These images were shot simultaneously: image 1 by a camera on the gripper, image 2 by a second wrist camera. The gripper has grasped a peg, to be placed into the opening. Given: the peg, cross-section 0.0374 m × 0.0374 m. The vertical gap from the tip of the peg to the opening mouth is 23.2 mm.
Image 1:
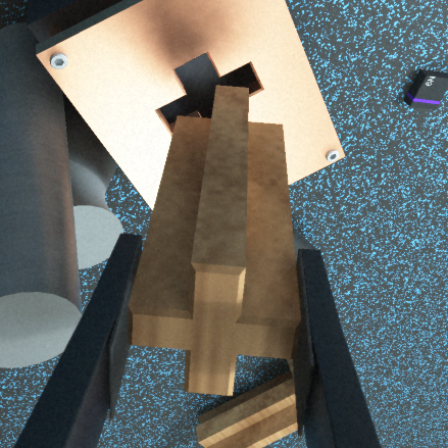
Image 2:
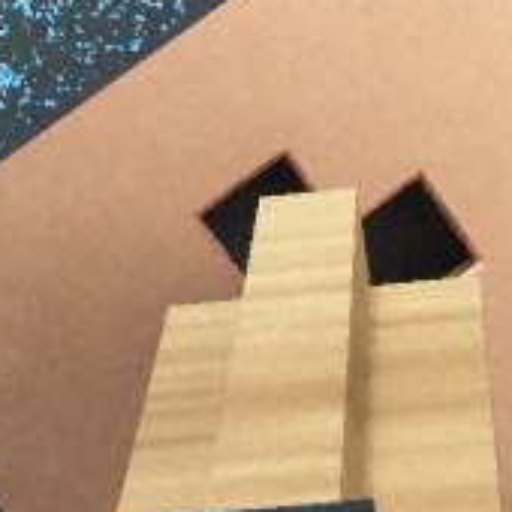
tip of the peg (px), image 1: (229, 132)
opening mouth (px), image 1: (210, 99)
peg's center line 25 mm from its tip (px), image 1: (226, 169)
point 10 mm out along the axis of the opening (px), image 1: (217, 114)
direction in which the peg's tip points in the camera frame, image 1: [0.05, -0.39, 0.92]
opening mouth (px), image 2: (328, 307)
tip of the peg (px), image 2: (329, 328)
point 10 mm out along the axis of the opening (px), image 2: (334, 317)
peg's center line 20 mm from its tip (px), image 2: (322, 414)
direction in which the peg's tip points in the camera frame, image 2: [0.05, -0.39, 0.92]
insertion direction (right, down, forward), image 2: [-0.06, -0.06, 1.00]
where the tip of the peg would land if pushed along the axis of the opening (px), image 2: (315, 302)
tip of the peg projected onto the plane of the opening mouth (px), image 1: (212, 96)
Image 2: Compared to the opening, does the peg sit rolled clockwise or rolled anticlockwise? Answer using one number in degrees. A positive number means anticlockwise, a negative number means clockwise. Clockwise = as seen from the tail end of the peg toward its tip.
-27
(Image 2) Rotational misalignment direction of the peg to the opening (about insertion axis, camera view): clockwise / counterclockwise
clockwise
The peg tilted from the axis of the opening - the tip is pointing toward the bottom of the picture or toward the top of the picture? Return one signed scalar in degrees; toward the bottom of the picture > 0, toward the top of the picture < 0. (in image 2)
-20
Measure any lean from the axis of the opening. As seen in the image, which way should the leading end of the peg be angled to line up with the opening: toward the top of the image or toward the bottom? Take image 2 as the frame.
bottom
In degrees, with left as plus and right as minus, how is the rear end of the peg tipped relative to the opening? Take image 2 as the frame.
+6°
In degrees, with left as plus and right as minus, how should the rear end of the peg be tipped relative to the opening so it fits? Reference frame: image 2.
-6°
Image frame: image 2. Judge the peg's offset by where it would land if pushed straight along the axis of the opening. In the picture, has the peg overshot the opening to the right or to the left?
It has overshot to the left.
